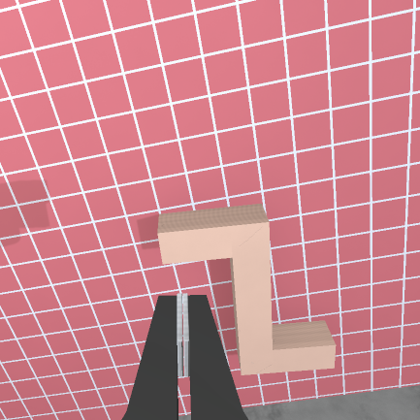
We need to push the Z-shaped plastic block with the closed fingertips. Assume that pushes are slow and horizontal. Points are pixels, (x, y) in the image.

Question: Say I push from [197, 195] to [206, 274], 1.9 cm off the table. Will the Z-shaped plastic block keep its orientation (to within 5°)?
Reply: No.
